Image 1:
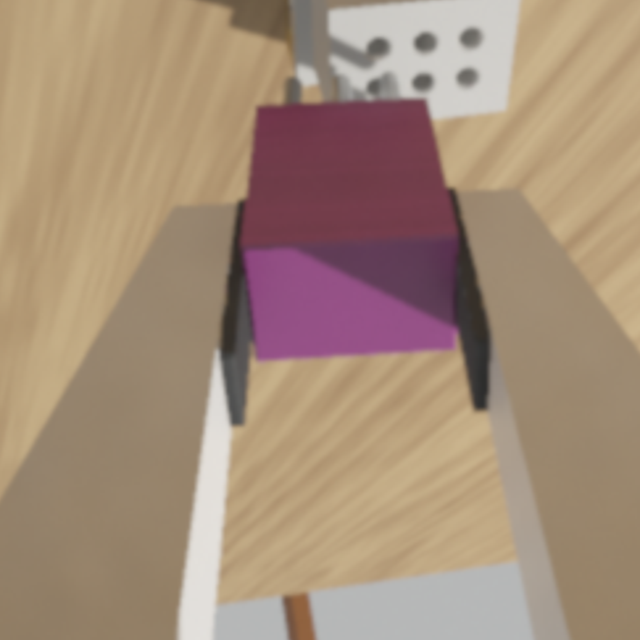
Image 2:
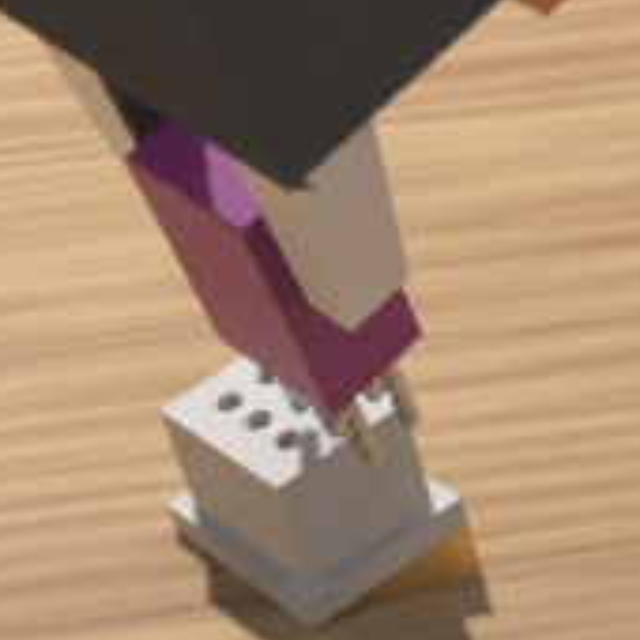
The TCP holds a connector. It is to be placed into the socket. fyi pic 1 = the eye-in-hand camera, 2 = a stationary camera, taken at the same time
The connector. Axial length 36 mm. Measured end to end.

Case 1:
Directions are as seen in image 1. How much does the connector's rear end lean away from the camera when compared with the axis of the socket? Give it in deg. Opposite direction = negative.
-13.7
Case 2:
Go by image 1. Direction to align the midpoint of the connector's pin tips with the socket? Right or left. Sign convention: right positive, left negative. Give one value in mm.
+10
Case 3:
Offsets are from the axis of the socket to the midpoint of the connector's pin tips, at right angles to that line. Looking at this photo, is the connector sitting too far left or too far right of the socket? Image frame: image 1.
It's sitting too far left.
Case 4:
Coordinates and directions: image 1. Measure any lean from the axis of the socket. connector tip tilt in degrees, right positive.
5.2
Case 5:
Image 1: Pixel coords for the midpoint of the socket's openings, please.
x=423, y=63
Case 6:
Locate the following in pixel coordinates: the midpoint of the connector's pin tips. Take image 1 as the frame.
x=342, y=104
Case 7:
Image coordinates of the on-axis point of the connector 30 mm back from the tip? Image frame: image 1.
x=350, y=258
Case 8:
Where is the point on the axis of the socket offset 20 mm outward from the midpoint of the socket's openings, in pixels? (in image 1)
x=474, y=181
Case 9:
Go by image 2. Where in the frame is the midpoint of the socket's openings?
x=278, y=406
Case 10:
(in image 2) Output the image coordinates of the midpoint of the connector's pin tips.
x=355, y=412
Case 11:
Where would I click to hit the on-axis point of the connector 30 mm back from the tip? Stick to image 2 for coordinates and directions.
x=253, y=199
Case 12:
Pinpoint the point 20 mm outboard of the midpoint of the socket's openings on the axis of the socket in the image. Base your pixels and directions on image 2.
x=223, y=236
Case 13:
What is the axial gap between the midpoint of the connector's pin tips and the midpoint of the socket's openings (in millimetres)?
2 mm
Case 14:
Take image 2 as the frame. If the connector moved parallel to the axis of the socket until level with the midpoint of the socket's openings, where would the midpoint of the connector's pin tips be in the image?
x=359, y=426
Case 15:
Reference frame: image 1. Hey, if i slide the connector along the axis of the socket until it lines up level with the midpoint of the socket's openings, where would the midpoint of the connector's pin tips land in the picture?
x=339, y=95
